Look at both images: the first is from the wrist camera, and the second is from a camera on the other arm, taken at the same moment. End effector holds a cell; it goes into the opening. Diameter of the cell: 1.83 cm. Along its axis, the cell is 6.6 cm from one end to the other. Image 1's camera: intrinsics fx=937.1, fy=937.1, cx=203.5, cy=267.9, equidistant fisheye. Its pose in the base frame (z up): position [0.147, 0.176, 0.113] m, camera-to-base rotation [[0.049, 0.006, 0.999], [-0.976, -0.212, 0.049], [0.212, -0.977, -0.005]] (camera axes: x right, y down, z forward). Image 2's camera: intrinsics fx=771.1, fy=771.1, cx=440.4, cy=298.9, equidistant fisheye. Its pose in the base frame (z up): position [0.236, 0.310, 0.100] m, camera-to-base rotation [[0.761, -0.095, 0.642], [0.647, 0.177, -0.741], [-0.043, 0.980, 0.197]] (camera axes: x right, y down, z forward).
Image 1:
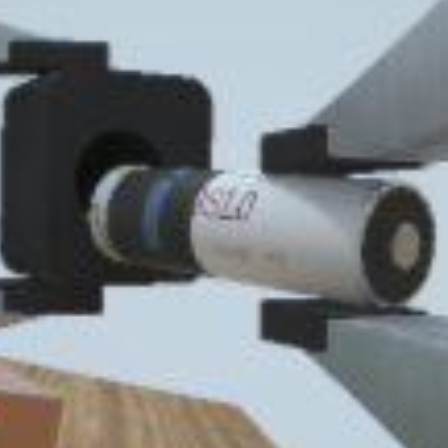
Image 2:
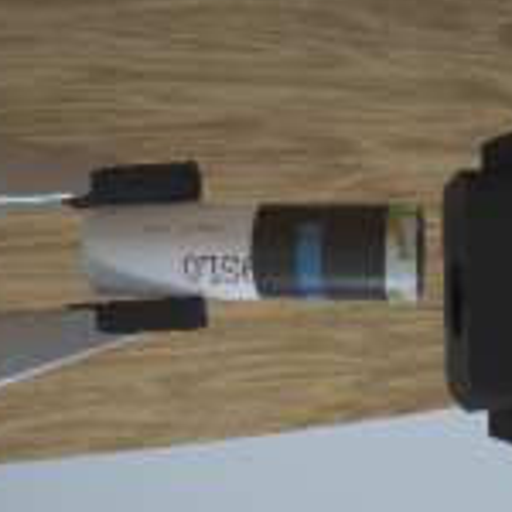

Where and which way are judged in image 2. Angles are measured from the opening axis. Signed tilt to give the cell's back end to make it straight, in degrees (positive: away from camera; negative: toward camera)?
-9°
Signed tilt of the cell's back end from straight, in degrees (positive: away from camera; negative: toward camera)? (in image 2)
+9°
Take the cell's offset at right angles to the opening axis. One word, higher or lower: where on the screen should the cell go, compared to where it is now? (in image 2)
lower
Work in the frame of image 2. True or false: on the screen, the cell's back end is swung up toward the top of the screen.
True
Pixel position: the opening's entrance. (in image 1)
(121, 180)
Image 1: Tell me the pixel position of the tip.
(128, 214)
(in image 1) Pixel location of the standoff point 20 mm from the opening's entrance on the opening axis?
(170, 178)
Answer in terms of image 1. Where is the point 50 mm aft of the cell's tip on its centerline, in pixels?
(322, 236)
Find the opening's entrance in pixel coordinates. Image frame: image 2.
(456, 287)
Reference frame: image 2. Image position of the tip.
(421, 252)
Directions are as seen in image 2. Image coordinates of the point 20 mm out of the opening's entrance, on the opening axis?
(348, 290)
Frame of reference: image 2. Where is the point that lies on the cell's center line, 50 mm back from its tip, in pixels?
(167, 249)
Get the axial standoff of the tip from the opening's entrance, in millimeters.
6 mm
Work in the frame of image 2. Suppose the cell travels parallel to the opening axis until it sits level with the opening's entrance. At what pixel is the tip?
(456, 252)
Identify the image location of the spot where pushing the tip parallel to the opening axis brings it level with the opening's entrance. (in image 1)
(114, 213)
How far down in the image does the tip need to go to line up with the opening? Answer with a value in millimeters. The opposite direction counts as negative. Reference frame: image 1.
-7
